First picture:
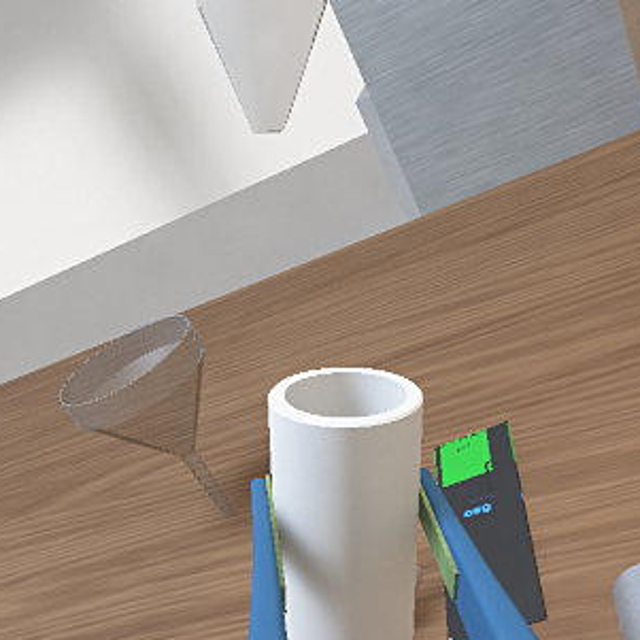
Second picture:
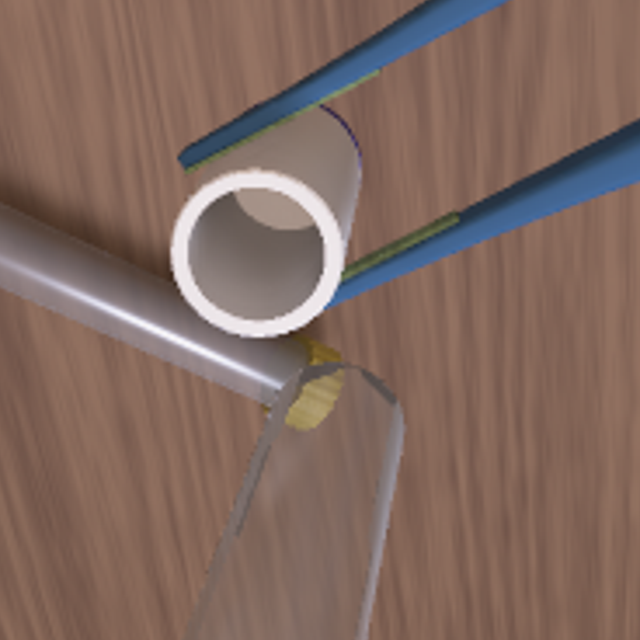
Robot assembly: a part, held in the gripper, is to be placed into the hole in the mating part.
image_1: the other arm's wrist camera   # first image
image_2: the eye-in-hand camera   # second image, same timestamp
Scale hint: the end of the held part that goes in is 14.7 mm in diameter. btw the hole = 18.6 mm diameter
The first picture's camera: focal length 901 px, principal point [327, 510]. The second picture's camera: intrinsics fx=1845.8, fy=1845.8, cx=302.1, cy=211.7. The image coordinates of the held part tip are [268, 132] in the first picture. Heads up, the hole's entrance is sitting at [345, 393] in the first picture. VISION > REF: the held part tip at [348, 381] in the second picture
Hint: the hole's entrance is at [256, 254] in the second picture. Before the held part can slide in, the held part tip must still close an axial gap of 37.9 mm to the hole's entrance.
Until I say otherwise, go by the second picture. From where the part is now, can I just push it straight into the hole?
Not yet. Swing the part's tail end 2° to the right and 2° toward the viewer, pivoting on its tip. Shift the part 15.1 mm to the left. Then push it straight in.
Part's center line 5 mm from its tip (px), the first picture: [266, 85]
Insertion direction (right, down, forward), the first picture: [0.01, 0.87, 0.49]
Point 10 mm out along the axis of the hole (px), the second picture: [248, 275]
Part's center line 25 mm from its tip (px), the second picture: [323, 471]
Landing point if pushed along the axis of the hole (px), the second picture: [364, 287]
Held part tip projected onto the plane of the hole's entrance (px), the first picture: [280, 426]
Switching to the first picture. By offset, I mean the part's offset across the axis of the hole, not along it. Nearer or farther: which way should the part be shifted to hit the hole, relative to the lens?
Farther
